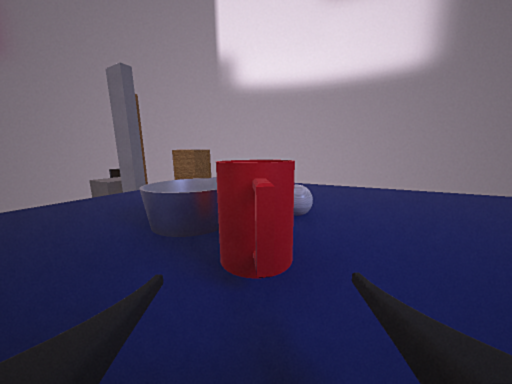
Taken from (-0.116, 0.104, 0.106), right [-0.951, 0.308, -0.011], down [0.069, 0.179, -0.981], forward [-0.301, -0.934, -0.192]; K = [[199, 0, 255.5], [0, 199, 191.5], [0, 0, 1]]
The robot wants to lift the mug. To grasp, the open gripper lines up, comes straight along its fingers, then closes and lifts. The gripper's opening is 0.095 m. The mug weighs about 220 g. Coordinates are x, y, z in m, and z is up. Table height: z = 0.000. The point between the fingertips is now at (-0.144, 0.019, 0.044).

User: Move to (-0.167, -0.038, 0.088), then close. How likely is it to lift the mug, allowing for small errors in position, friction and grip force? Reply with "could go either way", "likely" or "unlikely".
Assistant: could go either way

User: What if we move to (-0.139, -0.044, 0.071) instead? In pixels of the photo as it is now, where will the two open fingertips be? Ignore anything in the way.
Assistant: (162, 199) and (286, 198)

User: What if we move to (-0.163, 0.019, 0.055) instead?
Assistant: (199, 252) and (382, 250)
